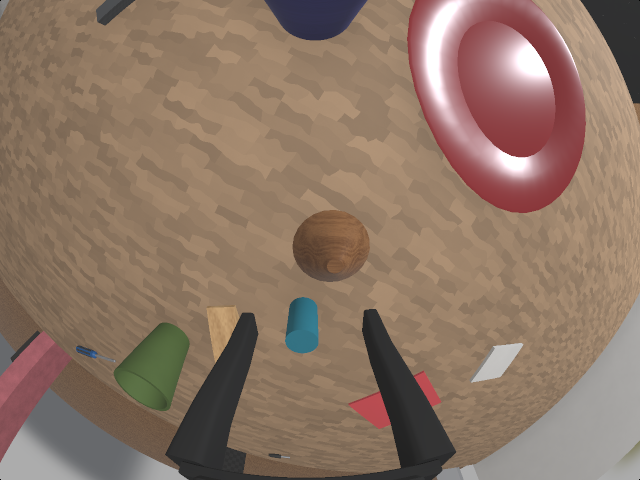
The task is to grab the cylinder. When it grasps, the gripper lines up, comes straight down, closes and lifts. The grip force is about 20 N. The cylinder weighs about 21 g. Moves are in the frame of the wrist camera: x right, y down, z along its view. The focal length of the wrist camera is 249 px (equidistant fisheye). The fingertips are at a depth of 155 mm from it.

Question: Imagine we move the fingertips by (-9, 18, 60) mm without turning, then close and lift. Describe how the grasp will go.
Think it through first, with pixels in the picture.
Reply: Open fingertips: (264, 320) and (341, 319)
Their height above the table: 11 mm
Way in: clear.
The fingers overlap it by 34 mm from their tips.
Width at the pads: 25 mm
Once gripped, the pads press on it head-on.
Weight: about 21 g
Center of mass: (302, 324), 6 mm horizontally from the middle of where it's gripped
The pads can hold that.
Answer: It's held firmly, and lifts cleanly.
